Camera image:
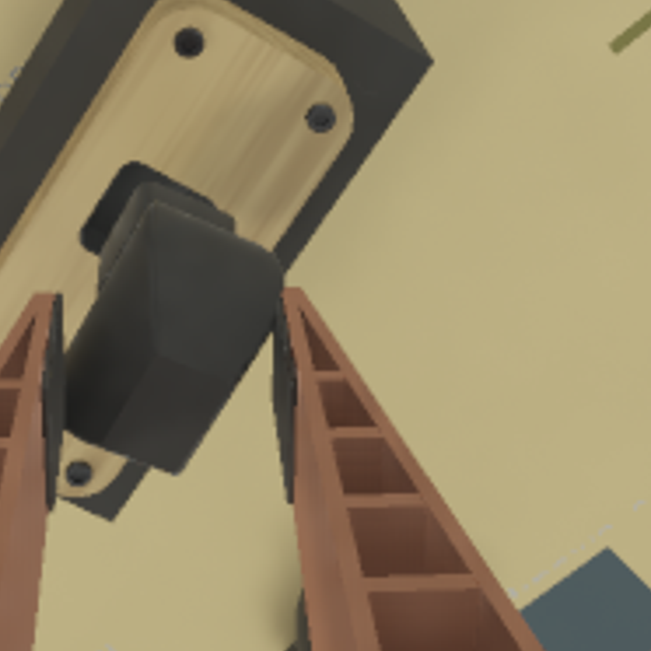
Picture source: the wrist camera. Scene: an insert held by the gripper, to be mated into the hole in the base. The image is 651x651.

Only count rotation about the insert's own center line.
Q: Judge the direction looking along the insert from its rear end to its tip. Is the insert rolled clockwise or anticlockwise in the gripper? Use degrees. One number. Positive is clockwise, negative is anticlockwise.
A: 27
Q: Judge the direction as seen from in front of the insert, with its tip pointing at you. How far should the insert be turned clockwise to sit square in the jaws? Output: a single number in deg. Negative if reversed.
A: 27
